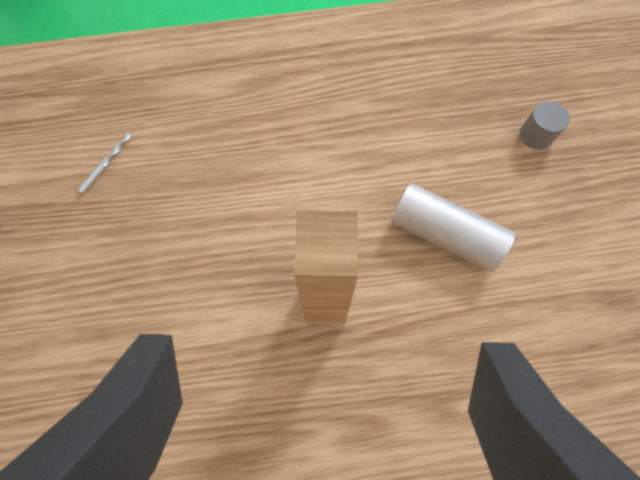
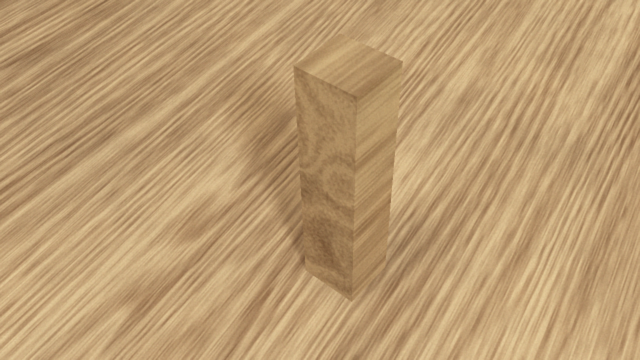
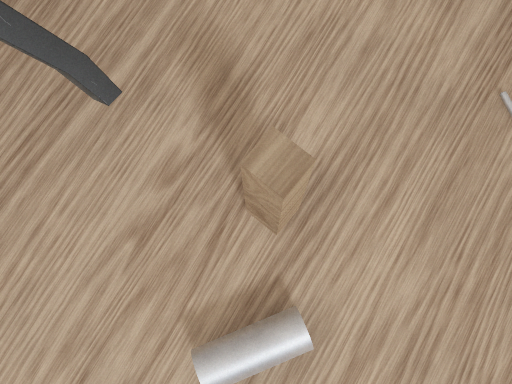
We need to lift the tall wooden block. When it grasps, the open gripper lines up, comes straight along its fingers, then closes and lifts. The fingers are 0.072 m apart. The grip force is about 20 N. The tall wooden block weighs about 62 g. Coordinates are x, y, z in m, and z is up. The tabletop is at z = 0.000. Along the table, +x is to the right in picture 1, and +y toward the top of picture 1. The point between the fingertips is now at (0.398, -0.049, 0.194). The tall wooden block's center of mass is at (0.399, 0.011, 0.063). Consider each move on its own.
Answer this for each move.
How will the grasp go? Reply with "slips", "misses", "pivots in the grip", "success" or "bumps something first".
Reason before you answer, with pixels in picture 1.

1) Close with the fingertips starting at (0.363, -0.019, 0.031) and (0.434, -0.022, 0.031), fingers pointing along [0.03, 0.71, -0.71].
Open fingertips: (267, 339) and (384, 345)
Their height above the table: 0.031 m
Way in: clear.
Between the pads: nothing. They close 0.012 m short of it.
Answer: misses

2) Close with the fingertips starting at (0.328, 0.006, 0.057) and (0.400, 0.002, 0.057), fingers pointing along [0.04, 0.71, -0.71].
Open fingertips: (205, 290) and (328, 297)
Their height above the table: 0.057 m
Way in: a finger hits the tall wooden block at (328, 299).
Answer: bumps something first

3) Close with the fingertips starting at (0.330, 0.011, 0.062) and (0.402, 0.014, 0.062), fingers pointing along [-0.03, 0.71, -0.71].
Open fingertips: (207, 280) and (332, 274)
Their height above the table: 0.062 m
Way in: a finger hits the tall wooden block at (350, 292).
Answer: bumps something first

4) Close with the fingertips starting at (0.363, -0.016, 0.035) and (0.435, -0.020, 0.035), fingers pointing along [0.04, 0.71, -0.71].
Open fingertips: (267, 333) and (385, 339)
Their height above the table: 0.035 m
Way in: clear.
Between the pads: nothing. They close 0.007 m short of it.
Answer: misses
